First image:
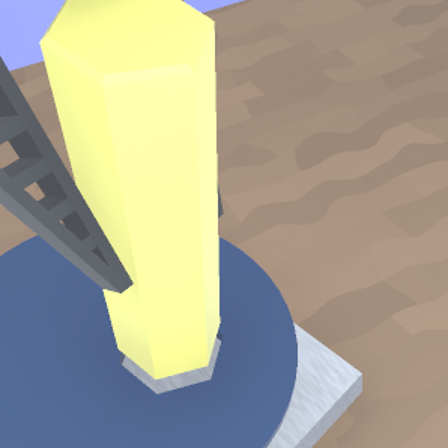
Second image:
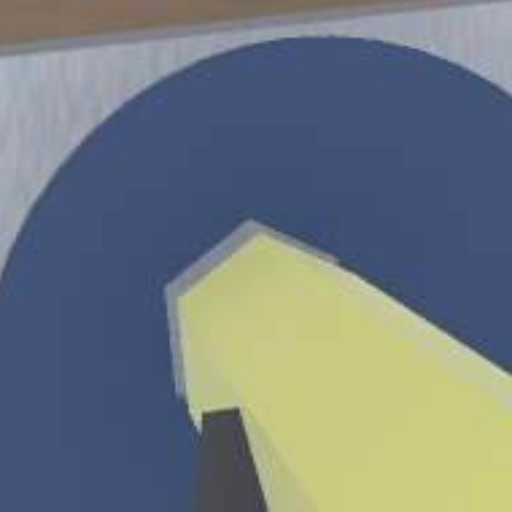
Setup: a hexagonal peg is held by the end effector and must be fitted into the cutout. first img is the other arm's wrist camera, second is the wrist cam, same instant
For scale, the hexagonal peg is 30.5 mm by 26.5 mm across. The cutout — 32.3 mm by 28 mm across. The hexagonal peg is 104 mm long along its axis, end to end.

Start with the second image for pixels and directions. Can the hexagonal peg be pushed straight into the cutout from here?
Yes. It's lined up and straight, so push it straight in.
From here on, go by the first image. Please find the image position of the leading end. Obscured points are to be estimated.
[170, 337]
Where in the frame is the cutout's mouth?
[171, 348]
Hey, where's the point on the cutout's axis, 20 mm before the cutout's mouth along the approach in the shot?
[167, 311]
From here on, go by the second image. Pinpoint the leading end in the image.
[271, 339]
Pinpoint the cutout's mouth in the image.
[262, 330]
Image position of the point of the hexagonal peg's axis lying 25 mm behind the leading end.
[316, 389]
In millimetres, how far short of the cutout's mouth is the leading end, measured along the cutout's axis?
6.0 mm
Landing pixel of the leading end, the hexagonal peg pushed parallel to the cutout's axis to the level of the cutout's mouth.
[262, 330]
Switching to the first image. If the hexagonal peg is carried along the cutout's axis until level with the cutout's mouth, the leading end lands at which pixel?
[171, 348]
